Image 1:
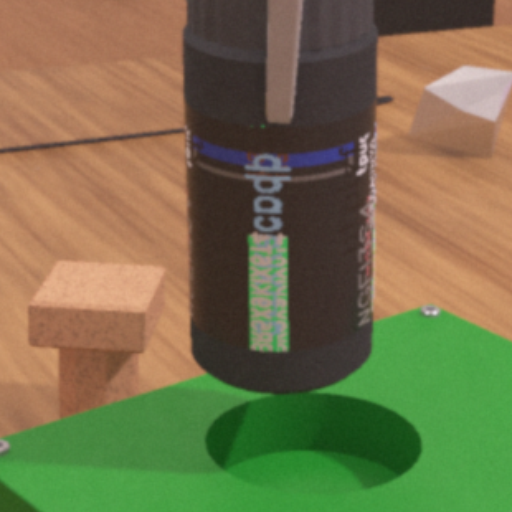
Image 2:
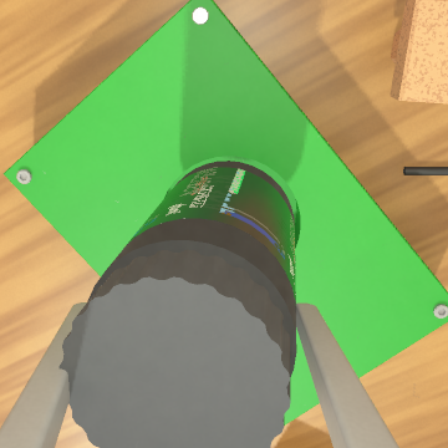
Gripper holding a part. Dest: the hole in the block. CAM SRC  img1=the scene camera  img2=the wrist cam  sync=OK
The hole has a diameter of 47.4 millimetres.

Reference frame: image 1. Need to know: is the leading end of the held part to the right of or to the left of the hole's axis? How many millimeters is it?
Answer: 8 mm left
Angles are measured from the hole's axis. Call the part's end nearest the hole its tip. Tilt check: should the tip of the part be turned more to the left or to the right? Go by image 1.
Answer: left
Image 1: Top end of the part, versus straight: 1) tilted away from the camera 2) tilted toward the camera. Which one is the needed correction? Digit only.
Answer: 1
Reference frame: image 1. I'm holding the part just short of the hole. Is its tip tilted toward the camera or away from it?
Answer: Away from the camera.
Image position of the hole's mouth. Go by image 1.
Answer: (313, 440)
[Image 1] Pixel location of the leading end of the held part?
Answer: (281, 352)
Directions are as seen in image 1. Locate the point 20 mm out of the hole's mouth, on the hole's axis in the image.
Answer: (317, 356)
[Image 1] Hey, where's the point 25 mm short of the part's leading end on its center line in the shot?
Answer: (281, 247)
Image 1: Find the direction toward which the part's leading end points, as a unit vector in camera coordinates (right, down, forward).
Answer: [-0.01, 0.93, 0.35]
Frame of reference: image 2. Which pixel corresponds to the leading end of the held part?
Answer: (228, 223)
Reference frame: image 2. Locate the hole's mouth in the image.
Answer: (229, 225)
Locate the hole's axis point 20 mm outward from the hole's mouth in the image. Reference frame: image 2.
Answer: (228, 246)
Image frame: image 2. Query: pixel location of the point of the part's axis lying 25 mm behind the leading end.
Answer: (218, 252)
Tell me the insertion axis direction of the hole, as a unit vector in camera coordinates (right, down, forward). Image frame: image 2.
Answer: [0.09, -0.30, 0.95]
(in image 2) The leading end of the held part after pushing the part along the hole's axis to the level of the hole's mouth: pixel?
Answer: (229, 203)
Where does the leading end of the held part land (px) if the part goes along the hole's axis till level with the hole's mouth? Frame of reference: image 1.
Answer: (279, 439)
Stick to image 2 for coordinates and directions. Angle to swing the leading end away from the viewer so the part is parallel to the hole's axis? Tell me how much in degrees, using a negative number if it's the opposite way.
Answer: -1
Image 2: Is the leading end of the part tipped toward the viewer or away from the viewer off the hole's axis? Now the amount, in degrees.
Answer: 1° away
